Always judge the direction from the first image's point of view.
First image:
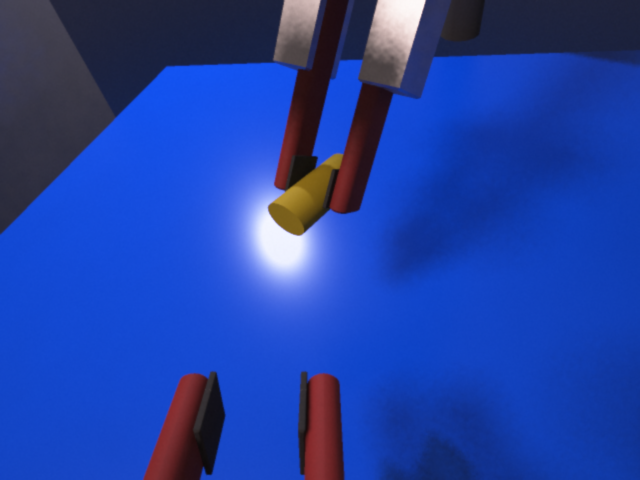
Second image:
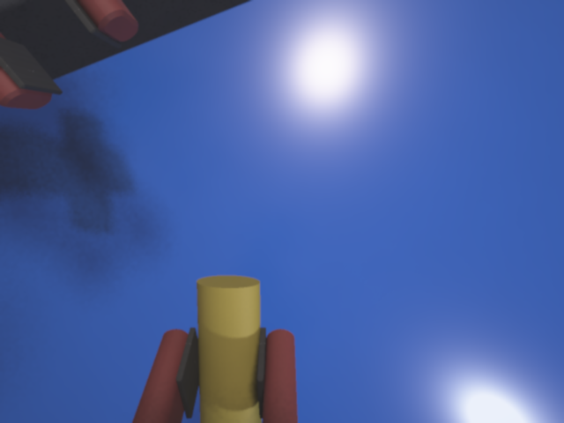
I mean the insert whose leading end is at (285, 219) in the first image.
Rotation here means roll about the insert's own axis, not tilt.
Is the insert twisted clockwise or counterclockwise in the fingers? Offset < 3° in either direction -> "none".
clockwise

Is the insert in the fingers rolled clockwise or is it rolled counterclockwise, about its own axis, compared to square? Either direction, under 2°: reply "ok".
clockwise
